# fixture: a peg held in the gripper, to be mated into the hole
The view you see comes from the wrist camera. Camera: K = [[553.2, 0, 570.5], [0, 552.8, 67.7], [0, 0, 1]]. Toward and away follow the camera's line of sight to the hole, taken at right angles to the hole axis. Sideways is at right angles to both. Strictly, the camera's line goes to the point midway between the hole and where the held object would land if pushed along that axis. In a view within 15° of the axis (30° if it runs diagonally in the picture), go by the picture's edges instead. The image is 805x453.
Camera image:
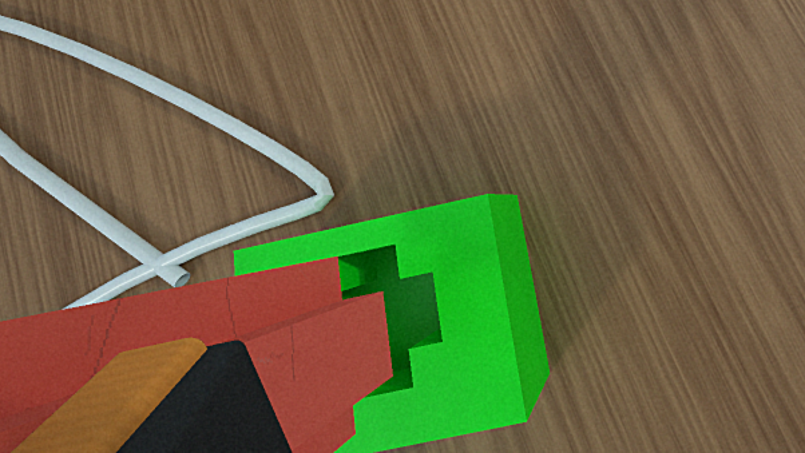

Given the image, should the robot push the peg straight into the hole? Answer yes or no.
Yes. It's lined up and straight, so guide it straight in.

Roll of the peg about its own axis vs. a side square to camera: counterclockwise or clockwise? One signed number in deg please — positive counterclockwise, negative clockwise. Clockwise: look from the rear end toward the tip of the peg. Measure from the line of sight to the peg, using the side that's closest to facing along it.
-12
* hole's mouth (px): [372, 320]
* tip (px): [308, 349]
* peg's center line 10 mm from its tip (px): [274, 365]
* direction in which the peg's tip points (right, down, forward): [0.11, 0.23, 0.97]
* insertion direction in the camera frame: [0.11, 0.23, 0.97]
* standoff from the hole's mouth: 25 mm
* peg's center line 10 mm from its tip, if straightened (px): [274, 365]
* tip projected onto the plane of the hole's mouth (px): [372, 319]
